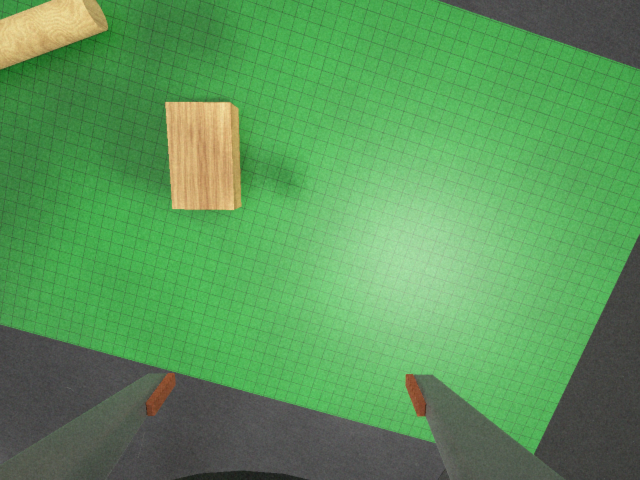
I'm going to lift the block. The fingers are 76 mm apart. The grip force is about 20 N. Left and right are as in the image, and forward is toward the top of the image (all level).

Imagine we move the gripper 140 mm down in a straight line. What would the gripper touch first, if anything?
Nothing
